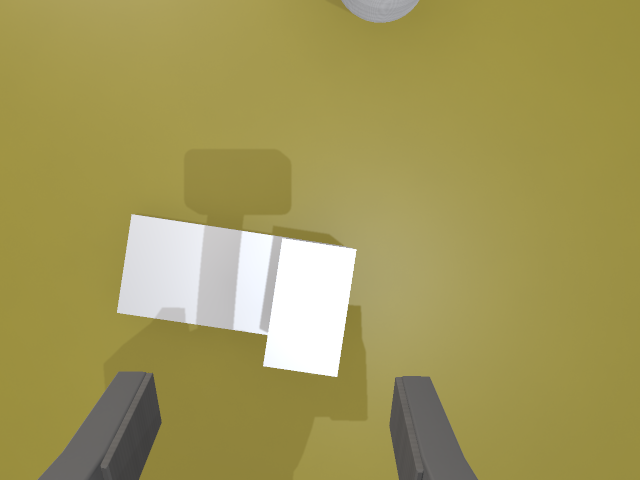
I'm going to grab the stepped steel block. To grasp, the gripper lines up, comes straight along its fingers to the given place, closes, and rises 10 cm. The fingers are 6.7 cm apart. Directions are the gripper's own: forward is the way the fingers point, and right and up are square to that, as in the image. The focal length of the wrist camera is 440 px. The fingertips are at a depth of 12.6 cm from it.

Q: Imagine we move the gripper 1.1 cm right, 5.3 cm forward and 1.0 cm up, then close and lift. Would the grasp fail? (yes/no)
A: no

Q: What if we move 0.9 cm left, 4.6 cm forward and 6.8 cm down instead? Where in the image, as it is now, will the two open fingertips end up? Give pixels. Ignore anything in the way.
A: [190, 435] and [341, 437]

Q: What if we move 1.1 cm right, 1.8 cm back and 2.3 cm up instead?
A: [168, 380] and [462, 385]

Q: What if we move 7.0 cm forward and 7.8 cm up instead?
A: [194, 84] and [382, 89]

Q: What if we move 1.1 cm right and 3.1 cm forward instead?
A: [217, 331] and [408, 334]
